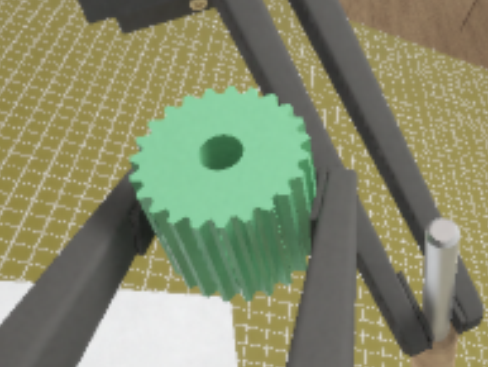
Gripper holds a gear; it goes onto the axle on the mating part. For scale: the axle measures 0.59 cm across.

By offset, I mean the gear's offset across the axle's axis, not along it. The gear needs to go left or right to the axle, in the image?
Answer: Right
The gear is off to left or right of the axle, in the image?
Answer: Left
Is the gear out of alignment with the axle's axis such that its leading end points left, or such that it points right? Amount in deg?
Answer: 0°
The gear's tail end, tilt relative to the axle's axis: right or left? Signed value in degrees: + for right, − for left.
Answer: 0
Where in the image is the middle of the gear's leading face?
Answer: [246, 231]
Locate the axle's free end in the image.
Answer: [442, 230]
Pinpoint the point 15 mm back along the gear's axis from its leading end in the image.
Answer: [229, 178]
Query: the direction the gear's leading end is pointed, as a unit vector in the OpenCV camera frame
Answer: [-0.02, 0.63, 0.78]
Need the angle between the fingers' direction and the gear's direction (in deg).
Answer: 66
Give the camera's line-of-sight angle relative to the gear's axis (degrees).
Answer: 33
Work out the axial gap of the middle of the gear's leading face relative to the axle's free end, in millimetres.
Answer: 2.4
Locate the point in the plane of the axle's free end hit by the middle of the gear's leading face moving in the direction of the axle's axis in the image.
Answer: [248, 239]
